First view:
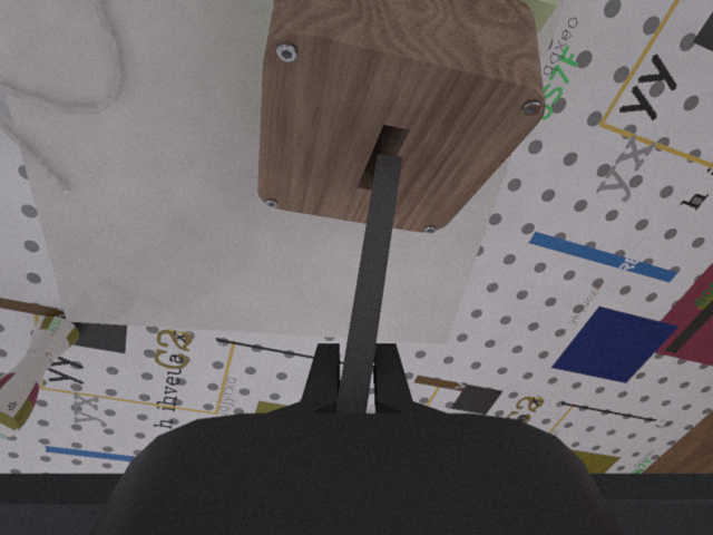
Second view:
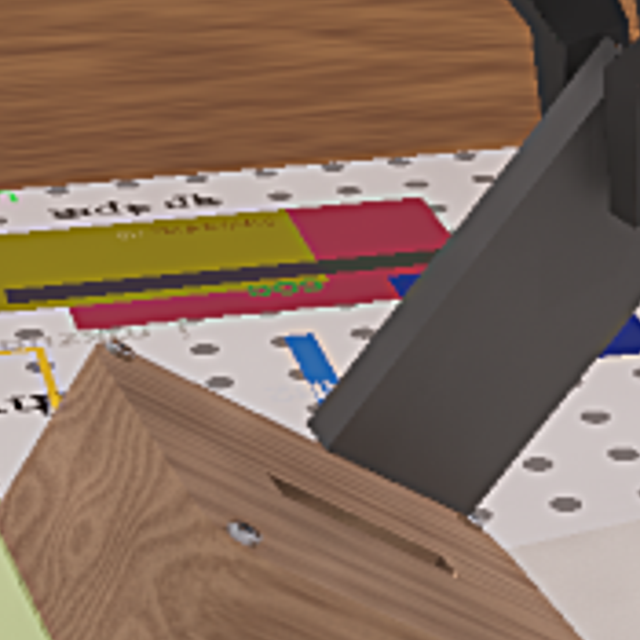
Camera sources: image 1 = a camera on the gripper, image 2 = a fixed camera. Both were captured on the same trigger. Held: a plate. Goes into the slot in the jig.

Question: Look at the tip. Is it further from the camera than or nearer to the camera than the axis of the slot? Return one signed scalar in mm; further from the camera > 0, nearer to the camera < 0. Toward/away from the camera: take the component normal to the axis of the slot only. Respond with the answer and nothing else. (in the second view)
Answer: 1.9
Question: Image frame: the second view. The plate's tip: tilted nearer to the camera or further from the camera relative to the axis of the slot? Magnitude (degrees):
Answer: Further, 2.1°
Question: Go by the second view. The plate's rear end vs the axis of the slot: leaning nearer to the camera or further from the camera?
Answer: Nearer
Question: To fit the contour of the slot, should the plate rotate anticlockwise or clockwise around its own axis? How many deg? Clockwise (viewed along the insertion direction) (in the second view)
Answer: Clockwise, 12.9°
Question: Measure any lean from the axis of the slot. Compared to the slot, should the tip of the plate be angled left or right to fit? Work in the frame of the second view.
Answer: Right.
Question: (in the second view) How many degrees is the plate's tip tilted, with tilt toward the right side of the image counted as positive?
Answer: -5.6°
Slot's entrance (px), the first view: (380, 161)
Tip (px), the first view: (386, 185)
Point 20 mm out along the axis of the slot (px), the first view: (378, 217)
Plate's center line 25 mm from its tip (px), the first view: (375, 259)
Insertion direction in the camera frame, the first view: [0.06, -0.93, 0.37]
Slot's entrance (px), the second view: (364, 525)
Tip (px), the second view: (388, 472)
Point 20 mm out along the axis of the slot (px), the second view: (435, 415)
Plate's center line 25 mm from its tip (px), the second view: (490, 343)
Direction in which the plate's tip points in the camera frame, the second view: [-0.61, 0.76, 0.23]
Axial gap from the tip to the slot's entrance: 8.5 mm
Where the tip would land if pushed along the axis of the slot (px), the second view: (358, 518)
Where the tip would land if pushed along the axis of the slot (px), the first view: (387, 163)
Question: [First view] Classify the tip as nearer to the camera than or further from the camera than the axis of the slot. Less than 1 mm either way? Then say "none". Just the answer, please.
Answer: none
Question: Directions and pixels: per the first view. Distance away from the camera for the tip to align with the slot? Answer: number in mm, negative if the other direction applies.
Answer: -0.5
